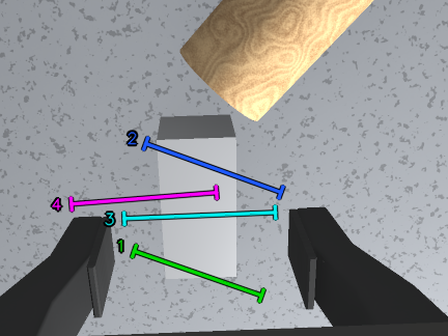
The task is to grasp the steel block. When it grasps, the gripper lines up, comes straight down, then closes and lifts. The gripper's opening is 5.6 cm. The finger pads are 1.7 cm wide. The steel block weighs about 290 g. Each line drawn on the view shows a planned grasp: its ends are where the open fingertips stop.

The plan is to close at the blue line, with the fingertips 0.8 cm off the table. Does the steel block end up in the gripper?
Yes
